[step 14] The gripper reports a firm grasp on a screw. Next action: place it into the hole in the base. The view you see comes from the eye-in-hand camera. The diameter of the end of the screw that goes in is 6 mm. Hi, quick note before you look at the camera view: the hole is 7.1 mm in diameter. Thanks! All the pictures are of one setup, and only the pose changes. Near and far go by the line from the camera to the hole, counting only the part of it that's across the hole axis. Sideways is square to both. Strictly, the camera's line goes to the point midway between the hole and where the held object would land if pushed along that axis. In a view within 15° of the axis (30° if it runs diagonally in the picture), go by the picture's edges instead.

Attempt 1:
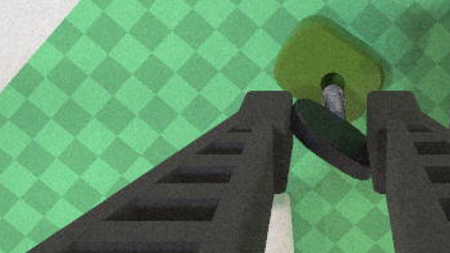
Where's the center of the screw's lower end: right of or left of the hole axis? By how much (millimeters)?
0.0 mm

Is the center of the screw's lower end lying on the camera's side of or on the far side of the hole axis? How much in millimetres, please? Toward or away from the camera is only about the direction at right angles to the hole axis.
0.0 mm

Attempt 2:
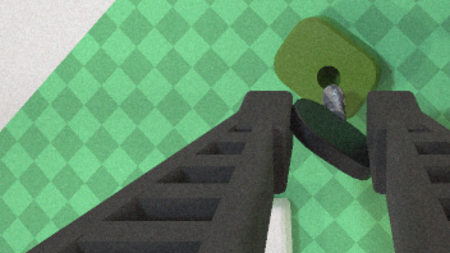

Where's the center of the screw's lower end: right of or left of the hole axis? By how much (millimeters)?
Right, 3.0 mm

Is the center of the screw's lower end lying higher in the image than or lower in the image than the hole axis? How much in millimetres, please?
Lower, 2.6 mm

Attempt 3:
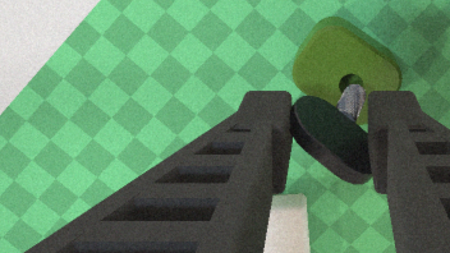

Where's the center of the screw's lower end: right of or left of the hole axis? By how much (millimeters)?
Right, 0.9 mm

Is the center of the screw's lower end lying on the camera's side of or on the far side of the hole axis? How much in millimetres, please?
Camera's side, 1.0 mm

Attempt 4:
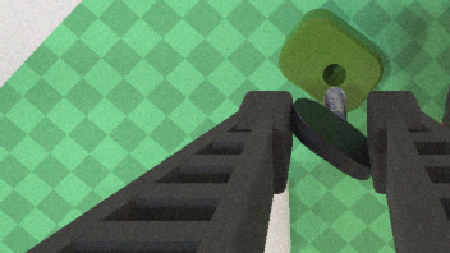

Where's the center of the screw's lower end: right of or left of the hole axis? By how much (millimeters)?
Right, 0.1 mm

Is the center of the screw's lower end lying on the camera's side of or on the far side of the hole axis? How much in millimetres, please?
Far side, 0.1 mm

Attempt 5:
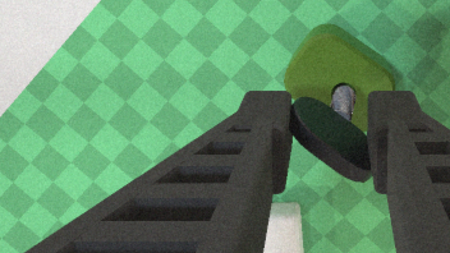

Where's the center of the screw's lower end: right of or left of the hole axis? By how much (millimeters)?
Right, 0.4 mm

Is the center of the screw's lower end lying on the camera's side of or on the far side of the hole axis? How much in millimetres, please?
Camera's side, 2.3 mm

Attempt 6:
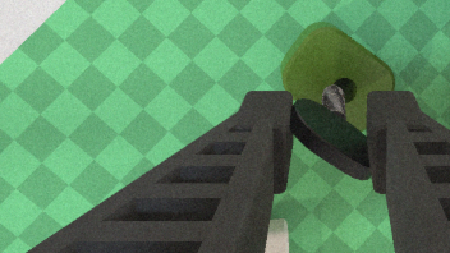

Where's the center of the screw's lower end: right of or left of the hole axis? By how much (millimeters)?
Left, 3.1 mm

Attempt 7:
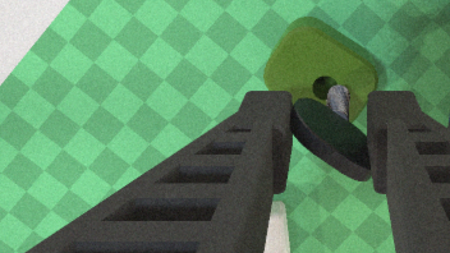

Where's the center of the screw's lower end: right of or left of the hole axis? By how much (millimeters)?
Right, 3.7 mm

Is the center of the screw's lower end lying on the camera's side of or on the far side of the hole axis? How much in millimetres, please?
Far side, 0.6 mm

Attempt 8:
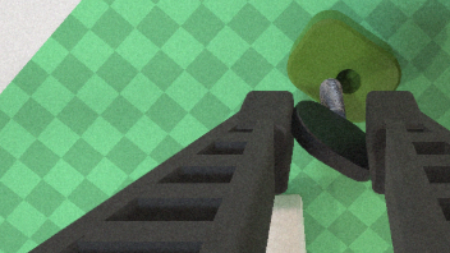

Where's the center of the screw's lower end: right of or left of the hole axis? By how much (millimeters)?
Left, 4.8 mm

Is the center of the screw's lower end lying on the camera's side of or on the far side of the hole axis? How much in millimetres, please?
Far side, 0.2 mm
